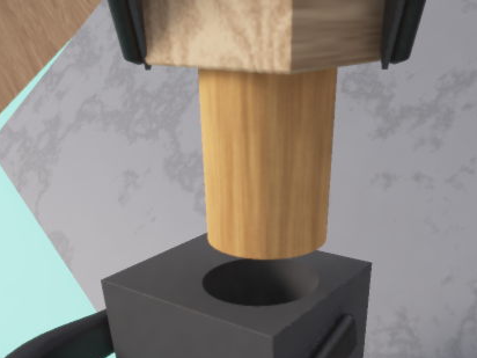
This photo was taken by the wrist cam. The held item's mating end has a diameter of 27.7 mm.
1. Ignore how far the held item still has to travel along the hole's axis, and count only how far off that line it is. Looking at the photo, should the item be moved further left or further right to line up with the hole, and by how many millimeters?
Further left, 1.8 mm
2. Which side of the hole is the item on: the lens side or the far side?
the lens side
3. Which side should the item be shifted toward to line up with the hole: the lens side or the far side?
the far side
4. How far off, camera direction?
1.8 mm too close to the camera.
